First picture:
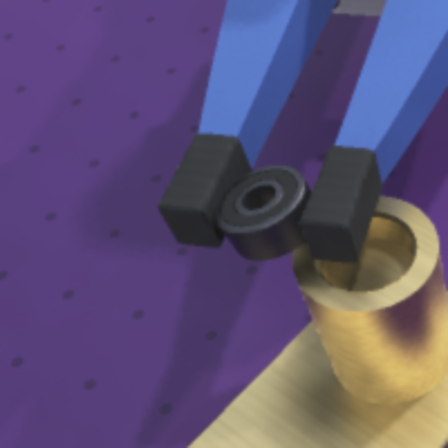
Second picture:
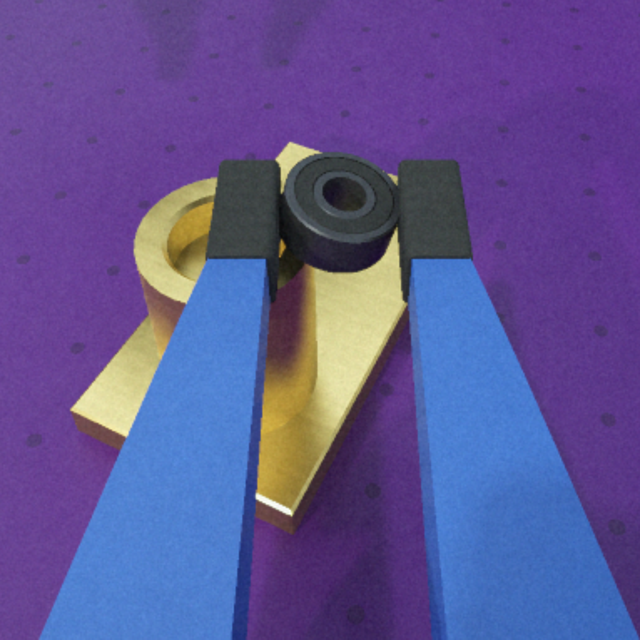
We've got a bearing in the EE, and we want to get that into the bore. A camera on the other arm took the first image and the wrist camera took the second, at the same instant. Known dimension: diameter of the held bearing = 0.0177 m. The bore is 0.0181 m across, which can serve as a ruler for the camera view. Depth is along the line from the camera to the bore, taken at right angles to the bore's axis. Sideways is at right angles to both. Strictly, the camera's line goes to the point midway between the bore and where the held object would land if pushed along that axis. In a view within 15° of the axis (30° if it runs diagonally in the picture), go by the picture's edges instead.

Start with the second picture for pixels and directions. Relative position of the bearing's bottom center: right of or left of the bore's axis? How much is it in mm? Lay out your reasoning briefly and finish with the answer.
Bottom at x=333, y=226, bore at x=224, y=236
Gap along the axis ≈ 3.3 mm
Pushed straight in, it lands at x=333, y=241
Its miss has a component of 108.8 px right
Scale that way ≈ 6.44 px/mm
Offset = 108.8 / 6.44 = 16.9 mm
Answer: Right, 16.9 mm

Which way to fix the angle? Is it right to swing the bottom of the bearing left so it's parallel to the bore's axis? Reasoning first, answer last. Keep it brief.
Bottom at x=333, y=226
10 mm back along its center line: x=348, y=182
If it were straight, that would be at x=333, y=178
The difference has a component of 14.4 px right
At about 6.91 px/mm, that's 14.4 / 6.91 = 2.1 mm
Its upper end leans asin(2.1 / 10) = 12° that way, so its bottom points left
Answer: No

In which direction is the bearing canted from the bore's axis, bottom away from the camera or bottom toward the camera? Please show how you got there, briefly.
Bottom at x=333, y=226
10 mm back along its center line: x=348, y=182
If it were straight, that would be at x=333, y=178
The difference has a component of 4.2 px toward the camera
At about 4.73 px/mm, that's 4.2 / 4.73 = 0.9 mm
Its upper end leans asin(0.9 / 10) = 5° that way, so its bottom points away from the camera
Answer: Away

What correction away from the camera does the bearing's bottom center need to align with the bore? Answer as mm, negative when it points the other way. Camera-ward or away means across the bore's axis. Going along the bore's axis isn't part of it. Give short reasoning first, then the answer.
The second picture: bottom at x=333, y=226, bore at x=224, y=236
The first picture: bottom at x=277, y=226, bore at x=365, y=250
Let g be the gap along the axis, d the offset away from the second picture's camera, and s the offset to the right in the second picture
s ≈ 16.9 mm
In the second picture it looks -0.8 mm out along the axis: 0.7 g + 0.72 d - 0.07 s = -0.8
In the first picture it looks 8.7 mm out along the axis: 0.64 g - 0.72 d + 0.28 s = 8.7
Solving: g = 3.2 mm, d = -2.6 mm
Answer: 2.6
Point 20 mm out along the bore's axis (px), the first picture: x=345, y=177
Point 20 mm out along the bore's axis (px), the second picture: x=211, y=137
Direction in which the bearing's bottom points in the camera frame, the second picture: [-0.22, 0.66, 0.72]
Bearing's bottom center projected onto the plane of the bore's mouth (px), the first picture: x=281, y=237
